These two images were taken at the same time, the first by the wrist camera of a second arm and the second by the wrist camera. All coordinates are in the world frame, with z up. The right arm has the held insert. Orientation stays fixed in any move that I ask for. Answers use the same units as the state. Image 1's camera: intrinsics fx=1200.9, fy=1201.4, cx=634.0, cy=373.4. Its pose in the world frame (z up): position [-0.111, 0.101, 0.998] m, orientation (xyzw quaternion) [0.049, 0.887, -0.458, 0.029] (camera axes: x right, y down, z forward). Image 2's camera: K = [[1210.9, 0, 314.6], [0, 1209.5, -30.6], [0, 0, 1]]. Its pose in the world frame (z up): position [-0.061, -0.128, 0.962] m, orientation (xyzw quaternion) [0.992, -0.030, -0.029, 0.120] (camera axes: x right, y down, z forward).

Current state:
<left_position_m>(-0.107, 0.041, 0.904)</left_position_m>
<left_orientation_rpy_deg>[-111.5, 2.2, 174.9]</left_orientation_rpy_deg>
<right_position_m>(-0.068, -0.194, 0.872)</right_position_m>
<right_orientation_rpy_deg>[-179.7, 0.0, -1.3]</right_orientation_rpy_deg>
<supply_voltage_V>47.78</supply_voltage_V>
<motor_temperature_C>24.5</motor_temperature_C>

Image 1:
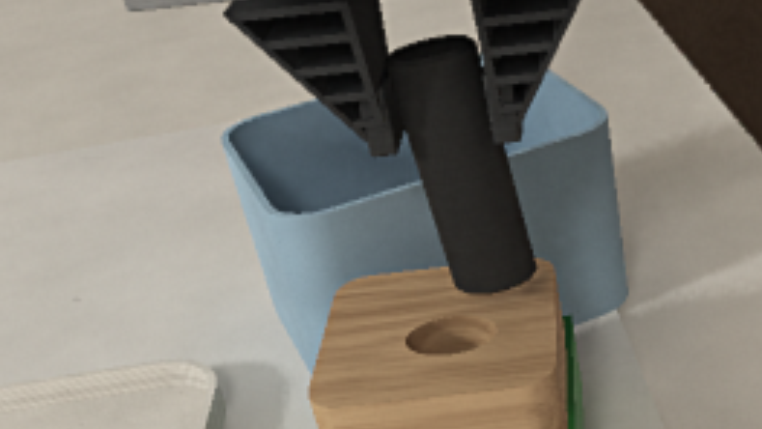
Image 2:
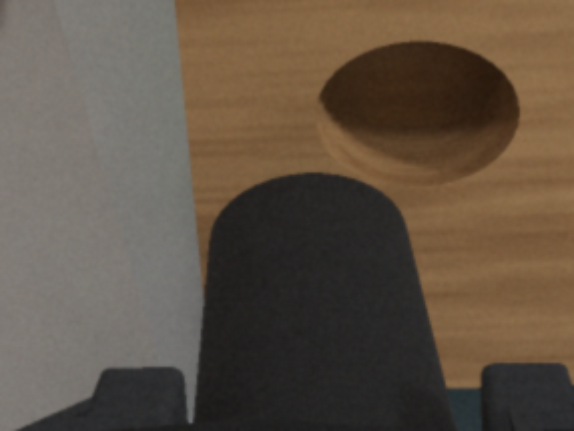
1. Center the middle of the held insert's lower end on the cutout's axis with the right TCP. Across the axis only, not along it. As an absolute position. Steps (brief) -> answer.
Now at (-0.068, -0.194, 0.872)
Move by (0.014, 0.011, 0.000)
x: -0.068 + 0.014 = -0.054
y: -0.194 + 0.011 = -0.183
z: 0.872 + 0.000 = 0.872
Answer: (-0.054, -0.183, 0.872)
